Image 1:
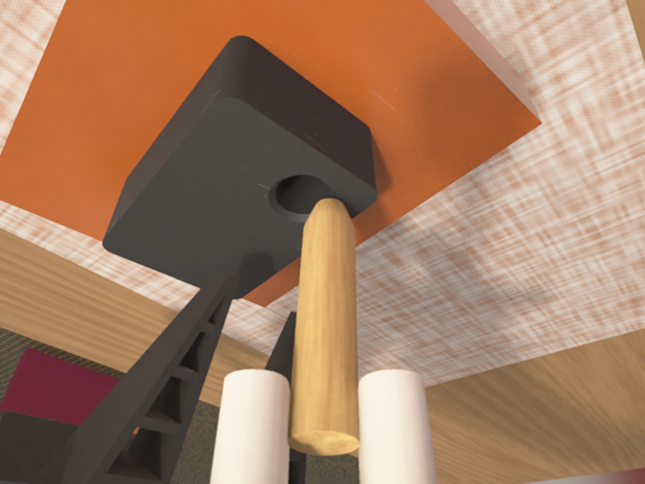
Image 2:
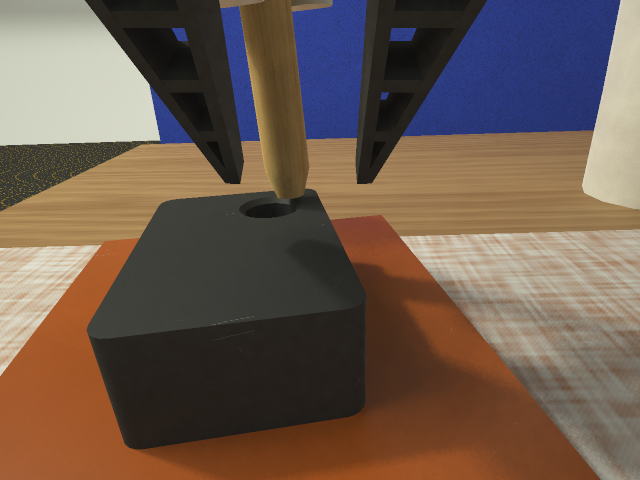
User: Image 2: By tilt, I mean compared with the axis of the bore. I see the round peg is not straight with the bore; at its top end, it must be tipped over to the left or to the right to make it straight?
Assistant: It must be tipped to the right.
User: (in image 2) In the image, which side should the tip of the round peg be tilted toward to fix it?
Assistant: Left
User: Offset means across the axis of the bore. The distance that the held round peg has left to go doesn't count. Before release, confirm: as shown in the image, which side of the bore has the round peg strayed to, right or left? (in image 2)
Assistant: Right
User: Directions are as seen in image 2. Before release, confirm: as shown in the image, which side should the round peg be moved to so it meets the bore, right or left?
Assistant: Left
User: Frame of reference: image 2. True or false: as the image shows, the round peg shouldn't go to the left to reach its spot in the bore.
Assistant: False
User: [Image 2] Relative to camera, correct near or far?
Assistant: Near
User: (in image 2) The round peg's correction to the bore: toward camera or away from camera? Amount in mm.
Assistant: Toward camera, 4.1 mm.
